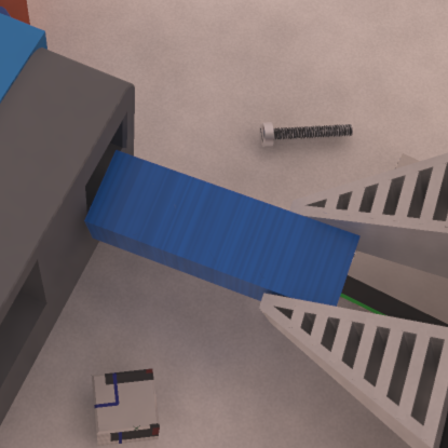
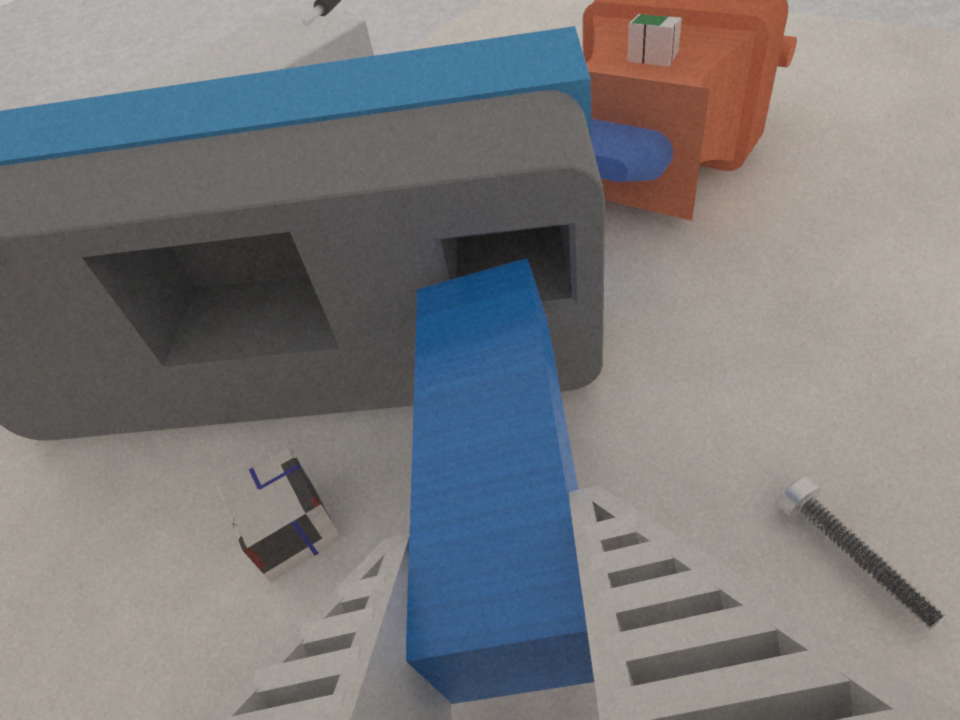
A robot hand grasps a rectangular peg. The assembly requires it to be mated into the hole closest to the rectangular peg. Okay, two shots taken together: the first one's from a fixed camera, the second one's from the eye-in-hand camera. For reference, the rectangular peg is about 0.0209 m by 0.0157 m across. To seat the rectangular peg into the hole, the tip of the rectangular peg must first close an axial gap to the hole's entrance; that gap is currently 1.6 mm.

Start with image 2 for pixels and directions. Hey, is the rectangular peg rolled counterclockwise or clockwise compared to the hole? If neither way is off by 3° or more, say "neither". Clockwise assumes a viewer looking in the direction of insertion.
Counterclockwise

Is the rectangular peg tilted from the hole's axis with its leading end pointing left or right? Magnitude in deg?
Left, 2°

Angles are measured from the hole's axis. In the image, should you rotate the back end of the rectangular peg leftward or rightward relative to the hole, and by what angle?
Leftward, 2°

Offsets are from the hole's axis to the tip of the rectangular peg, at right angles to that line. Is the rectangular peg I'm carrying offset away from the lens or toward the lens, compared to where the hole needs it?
It's offset away from the lens.

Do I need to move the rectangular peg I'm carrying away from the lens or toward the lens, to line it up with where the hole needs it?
I need to move it toward the lens.

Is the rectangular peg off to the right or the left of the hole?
It's off to the left.

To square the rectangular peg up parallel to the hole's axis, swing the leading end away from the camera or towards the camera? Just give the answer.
Towards

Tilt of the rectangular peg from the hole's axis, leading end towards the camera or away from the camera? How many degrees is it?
Away, 3°

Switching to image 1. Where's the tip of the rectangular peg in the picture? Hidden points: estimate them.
(104,194)

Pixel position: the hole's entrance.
(107,166)

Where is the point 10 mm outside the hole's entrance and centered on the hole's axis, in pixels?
(141,180)

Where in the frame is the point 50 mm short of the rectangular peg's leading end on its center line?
(282,259)

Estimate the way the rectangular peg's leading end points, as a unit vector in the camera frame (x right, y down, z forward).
[-0.92, -0.33, 0.20]

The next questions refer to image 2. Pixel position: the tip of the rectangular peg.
(484,305)

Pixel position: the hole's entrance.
(509,273)

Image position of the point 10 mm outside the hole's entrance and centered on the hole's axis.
(511,310)

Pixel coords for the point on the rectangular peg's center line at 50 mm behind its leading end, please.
(503,545)

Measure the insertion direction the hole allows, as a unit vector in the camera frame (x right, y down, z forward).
[-0.01, -0.74, 0.67]

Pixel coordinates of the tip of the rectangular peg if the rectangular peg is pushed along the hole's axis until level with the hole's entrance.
(484,299)

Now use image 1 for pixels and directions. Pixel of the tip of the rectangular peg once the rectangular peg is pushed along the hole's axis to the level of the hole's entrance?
(98,192)

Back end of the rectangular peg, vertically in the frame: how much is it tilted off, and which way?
3°, up

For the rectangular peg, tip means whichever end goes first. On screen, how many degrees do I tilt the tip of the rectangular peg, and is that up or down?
3°, up

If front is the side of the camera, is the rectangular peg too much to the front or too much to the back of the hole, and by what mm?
Too much to the back, 2.9 mm.

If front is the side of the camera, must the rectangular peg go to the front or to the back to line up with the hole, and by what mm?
To the front, 2.9 mm.
